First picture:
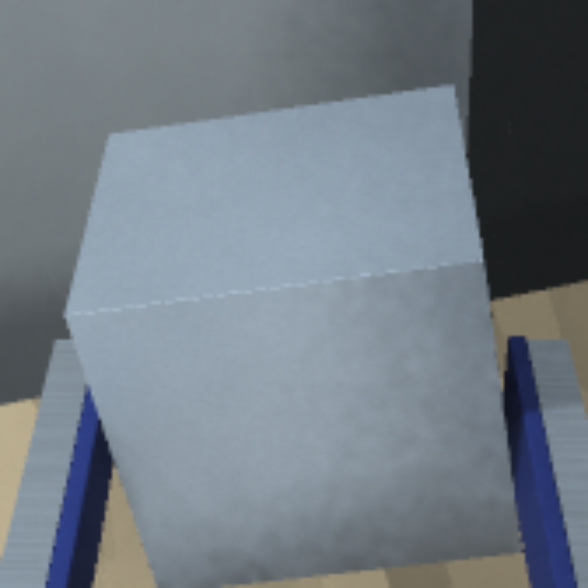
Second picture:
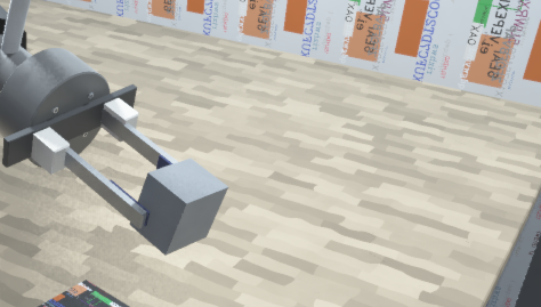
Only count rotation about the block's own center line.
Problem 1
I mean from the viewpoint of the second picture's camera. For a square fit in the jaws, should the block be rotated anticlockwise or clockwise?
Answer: Anticlockwise

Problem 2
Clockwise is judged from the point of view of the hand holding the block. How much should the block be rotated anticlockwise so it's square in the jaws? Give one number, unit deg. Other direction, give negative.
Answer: -10
